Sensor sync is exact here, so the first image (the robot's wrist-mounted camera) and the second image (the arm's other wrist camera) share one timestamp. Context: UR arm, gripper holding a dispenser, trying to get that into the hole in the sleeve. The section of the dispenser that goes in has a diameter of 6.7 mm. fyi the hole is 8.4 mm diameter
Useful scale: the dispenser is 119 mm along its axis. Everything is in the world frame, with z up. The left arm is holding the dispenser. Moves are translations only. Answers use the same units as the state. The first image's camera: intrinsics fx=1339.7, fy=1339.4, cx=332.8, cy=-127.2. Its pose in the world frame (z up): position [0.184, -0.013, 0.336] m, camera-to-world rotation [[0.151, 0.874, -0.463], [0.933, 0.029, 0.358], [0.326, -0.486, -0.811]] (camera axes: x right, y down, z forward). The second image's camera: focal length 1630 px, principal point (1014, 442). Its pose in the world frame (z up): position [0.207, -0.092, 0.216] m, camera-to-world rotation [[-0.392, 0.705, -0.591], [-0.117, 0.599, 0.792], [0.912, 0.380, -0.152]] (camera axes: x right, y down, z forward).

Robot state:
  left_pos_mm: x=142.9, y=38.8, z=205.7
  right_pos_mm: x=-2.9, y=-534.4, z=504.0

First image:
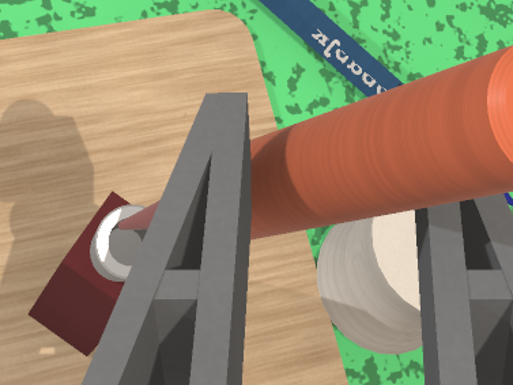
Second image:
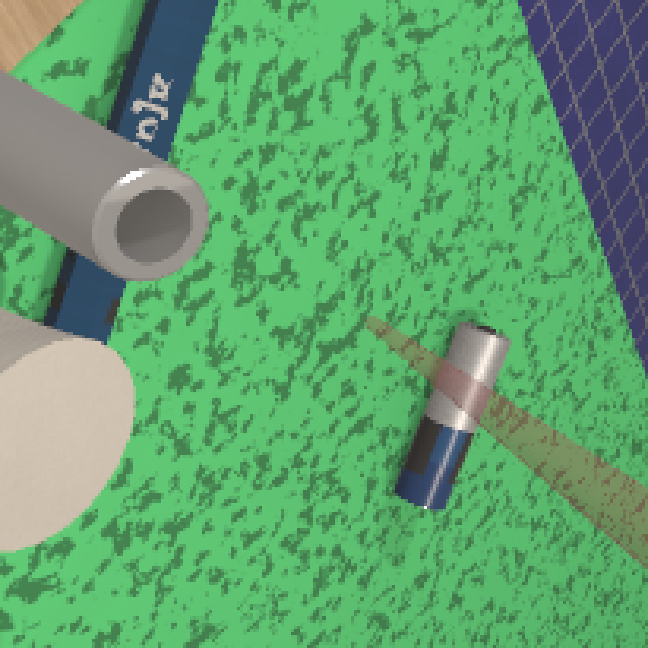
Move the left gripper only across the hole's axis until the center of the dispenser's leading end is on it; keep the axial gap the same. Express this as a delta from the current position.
x=1.5, y=2.9, z=0.2
